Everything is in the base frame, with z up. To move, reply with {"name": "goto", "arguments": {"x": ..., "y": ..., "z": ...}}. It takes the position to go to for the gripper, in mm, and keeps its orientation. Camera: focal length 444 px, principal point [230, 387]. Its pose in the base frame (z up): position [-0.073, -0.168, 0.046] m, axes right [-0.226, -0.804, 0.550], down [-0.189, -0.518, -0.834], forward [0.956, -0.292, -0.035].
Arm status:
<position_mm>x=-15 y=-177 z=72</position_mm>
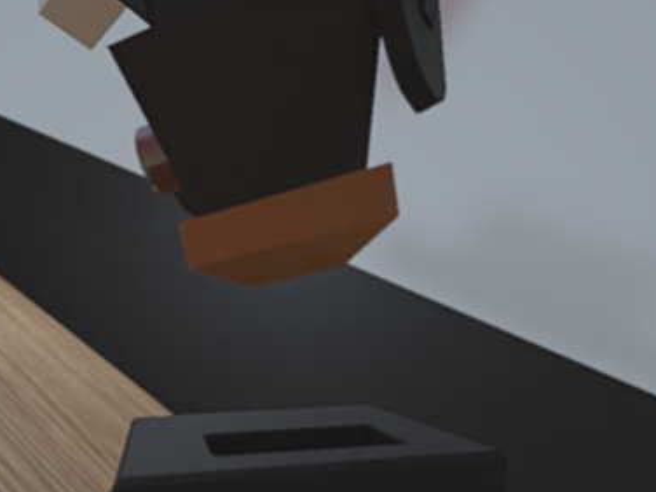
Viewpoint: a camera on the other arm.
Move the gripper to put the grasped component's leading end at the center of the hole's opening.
{"name": "goto", "arguments": {"x": -14, "y": -191, "z": 54}}
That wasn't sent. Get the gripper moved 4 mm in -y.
{"name": "goto", "arguments": {"x": -15, "y": -181, "z": 72}}
